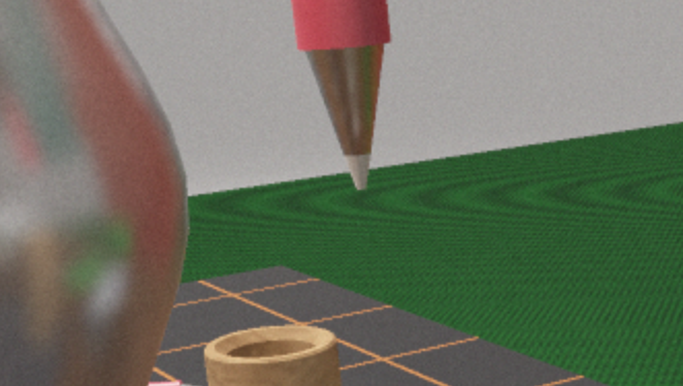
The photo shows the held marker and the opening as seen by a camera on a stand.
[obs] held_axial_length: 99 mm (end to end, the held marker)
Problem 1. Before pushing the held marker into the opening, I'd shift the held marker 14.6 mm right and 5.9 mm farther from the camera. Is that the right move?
No. That move goes the wrong way. Move the held marker 14.6 mm left and 5.9 mm farther from the camera. Then slide it straight in.

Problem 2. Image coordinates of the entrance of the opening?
[270, 342]

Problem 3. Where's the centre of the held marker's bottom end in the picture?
[361, 188]

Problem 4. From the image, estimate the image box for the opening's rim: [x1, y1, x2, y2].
[224, 330, 315, 354]

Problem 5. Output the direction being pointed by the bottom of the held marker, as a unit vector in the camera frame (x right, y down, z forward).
[0.07, 0.94, 0.34]

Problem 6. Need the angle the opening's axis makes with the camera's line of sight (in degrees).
75

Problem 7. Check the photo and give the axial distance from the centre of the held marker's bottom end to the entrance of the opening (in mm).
21.4

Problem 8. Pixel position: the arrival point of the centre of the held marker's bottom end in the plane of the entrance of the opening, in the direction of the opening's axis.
[376, 343]
